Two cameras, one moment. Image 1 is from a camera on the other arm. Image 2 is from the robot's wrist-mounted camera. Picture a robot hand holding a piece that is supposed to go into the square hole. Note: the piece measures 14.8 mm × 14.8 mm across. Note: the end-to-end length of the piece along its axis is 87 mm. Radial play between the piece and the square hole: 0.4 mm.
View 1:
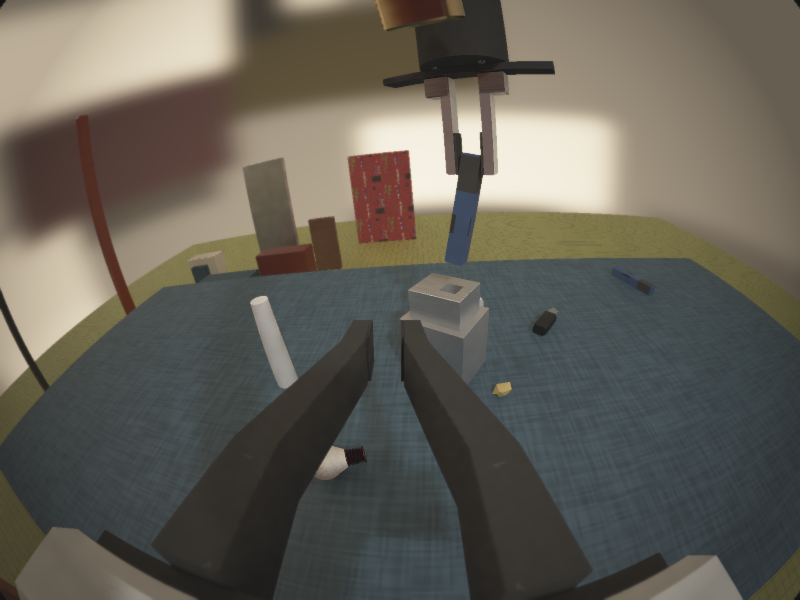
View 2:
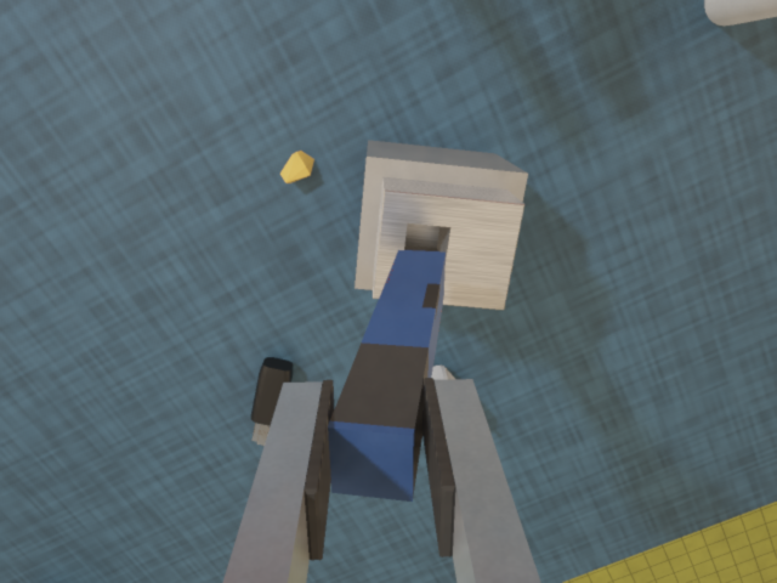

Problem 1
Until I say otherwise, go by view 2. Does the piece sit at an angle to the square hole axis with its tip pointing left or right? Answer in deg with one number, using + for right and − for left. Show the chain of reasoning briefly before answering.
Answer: Tip at (421, 272)
50 mm back along its center line: (399, 355)
If it were straight, that would be at (438, 343)
The difference has a component of 41.0 px left
At about 4.28 px/mm, that's 41.0 / 4.28 = 9.6 mm
Its tail end leans asin(9.6 / 50) = 11° that way, so its tip points right
Final answer: 11
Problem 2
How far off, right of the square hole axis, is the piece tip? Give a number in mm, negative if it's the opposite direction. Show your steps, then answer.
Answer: Tip at (421, 272), square hole at (426, 246)
Gap along the axis ≈ 24.8 mm
Pushed straight in, it lands at (415, 250)
Its miss has a component of 11.1 px left
Scale that way ≈ 2.79 px/mm
Offset = 11.1 / 2.79 = 4.0 mm
Final answer: -4.0
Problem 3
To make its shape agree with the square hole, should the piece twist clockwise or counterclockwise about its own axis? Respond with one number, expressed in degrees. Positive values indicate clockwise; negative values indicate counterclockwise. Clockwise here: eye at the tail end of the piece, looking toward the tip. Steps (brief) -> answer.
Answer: Across its tip, its midline runs from (398, 271) to (444, 274)
Matched to the square hole, that would run from (398, 269) to (444, 276)
So it's rolled about 6° counterclockwise
Final answer: 6
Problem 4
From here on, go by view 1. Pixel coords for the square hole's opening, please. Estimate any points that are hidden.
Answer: (451, 288)
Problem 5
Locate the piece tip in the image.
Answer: (455, 261)
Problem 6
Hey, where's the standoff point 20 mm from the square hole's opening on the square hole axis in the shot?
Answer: (451, 266)
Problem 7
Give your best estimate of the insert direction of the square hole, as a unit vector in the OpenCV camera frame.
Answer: [0.09, 0.88, 0.47]
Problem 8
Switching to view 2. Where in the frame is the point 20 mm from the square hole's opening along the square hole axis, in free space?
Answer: (431, 263)
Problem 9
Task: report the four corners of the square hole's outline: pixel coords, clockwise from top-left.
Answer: (407, 223), (450, 227), (444, 268), (402, 264)
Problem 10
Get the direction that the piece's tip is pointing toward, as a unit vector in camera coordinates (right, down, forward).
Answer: [0.16, -0.42, 0.90]
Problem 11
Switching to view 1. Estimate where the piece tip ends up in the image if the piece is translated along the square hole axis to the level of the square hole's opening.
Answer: (456, 288)
